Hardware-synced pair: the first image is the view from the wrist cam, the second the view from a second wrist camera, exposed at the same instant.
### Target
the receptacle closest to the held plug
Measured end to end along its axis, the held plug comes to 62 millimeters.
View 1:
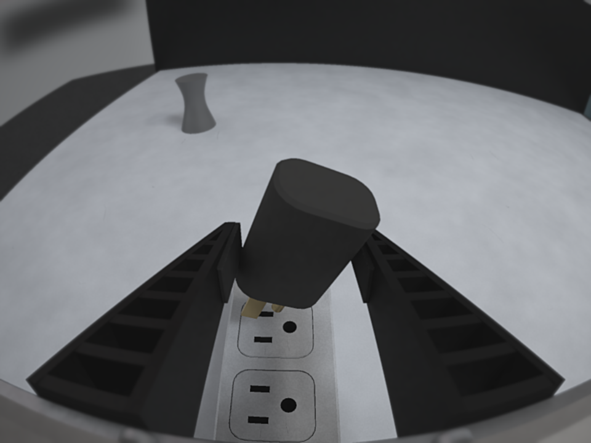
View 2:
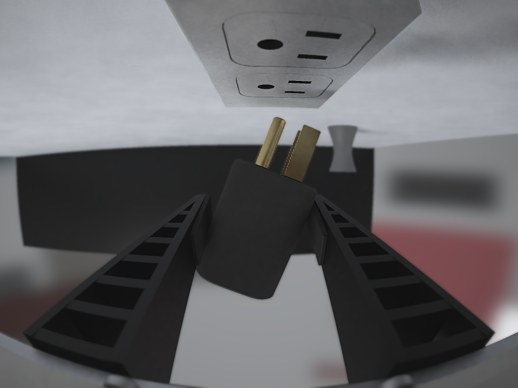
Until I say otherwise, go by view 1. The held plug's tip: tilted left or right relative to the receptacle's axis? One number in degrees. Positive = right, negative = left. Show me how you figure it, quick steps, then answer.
Tip at (262, 305)
50 mm back along its center line: (313, 218)
If it were straight, that would be at (248, 207)
The difference has a component of 63.2 px right
At about 3.55 px/mm, that's 63.2 / 3.55 = 17.8 mm
Its back end leans asin(17.8 / 50) = 21° that way, so its tip points left
Final answer: -21
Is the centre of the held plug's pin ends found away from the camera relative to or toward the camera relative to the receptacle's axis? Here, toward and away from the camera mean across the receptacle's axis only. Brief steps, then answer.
View 1: tip at (262, 305), receptacle at (275, 326)
View 2: tip at (295, 125), receptacle at (282, 87)
Let g be the gap along the axis, d the offset away from view 1's camera, and s the offset to the right in view 1
s ≈ -4.3 mm
In view 1 it looks 9.2 mm out along the axis: 0.48 g + 0.88 d + 0.03 s = 9.2
In view 2 it looks 13.7 mm out along the axis: 0.96 g + 0.29 d + 0.02 s = 13.7
Solving: g = 13.4 mm, d = 3.3 mm
Final answer: Away
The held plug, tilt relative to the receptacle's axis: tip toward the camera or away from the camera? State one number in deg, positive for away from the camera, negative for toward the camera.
5
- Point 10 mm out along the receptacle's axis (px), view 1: (274, 315)
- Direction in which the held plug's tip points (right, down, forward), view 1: [-0.36, 0.68, 0.64]
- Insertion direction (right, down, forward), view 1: [0.00, 0.74, 0.67]
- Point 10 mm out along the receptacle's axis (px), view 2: (283, 114)
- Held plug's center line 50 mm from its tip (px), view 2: (245, 253)
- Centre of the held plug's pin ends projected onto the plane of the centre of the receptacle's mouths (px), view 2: (295, 89)
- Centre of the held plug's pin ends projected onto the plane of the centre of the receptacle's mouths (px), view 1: (265, 321)
